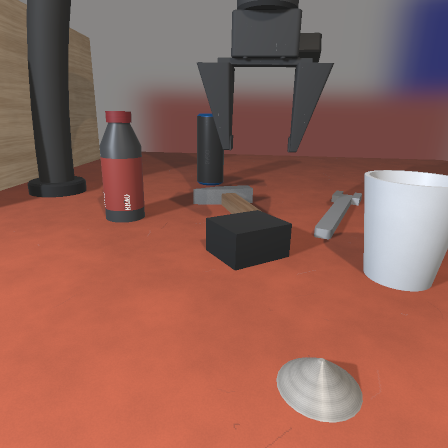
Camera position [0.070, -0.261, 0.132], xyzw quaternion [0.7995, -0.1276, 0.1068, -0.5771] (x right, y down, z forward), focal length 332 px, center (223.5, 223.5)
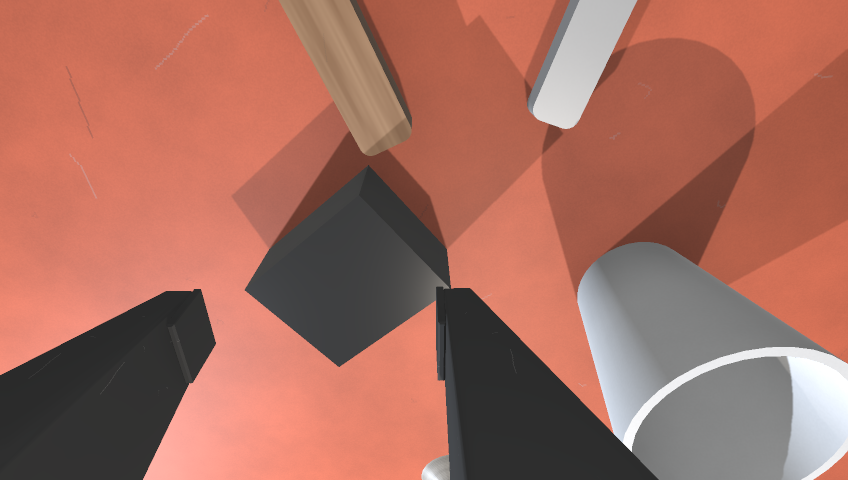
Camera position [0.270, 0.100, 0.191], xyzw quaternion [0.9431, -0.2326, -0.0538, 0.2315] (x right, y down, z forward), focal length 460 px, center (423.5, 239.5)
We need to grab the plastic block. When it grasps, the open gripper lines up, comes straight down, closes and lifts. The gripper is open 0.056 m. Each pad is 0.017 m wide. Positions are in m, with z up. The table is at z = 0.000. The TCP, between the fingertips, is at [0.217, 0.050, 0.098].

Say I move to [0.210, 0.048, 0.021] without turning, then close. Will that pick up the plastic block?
No

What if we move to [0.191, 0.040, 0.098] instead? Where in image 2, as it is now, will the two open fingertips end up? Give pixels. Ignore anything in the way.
[159, 379] and [368, 377]

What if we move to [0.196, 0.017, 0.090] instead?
[236, 404] and [422, 402]

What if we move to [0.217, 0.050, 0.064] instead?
[253, 249] and [432, 248]

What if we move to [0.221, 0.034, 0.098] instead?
[261, 353] and [477, 350]
